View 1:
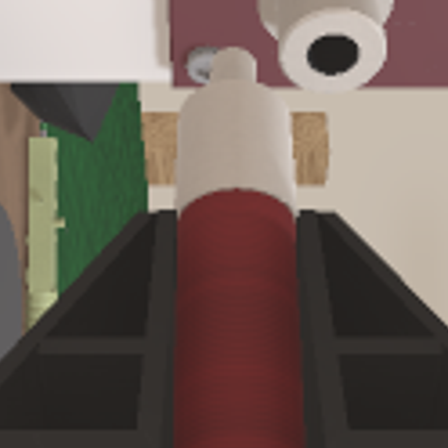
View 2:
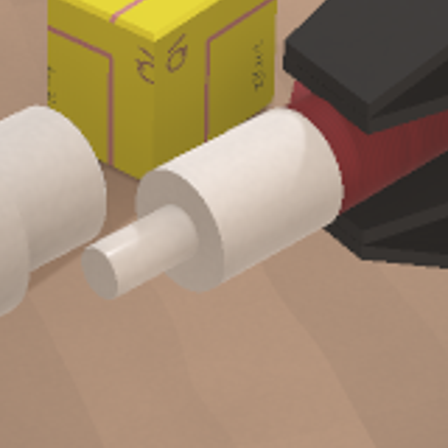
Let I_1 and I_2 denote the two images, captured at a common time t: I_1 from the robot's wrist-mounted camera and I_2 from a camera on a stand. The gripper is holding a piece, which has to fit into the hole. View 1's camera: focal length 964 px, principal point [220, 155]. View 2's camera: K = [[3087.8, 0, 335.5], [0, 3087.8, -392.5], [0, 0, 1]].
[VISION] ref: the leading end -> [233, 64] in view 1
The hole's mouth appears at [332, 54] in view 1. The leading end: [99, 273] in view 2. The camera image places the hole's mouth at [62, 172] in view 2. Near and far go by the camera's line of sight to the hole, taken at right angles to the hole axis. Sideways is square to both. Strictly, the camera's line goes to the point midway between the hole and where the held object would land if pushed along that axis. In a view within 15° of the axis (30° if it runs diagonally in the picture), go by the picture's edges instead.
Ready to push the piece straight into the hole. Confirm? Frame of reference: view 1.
No. Shift the piece 10.7 mm right and 2.3 mm away from the camera. Then push it straight in.
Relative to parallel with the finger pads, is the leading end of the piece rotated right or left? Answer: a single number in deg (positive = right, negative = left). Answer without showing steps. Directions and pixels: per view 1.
0
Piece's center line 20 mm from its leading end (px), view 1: [235, 204]
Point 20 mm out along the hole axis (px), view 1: [350, 188]
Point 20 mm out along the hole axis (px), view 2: [241, 82]
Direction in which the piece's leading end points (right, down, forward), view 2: [-0.71, 0.27, -0.65]
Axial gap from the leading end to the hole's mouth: 3.0 mm
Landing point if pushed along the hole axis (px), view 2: [71, 288]
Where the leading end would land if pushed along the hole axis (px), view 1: [233, 46]
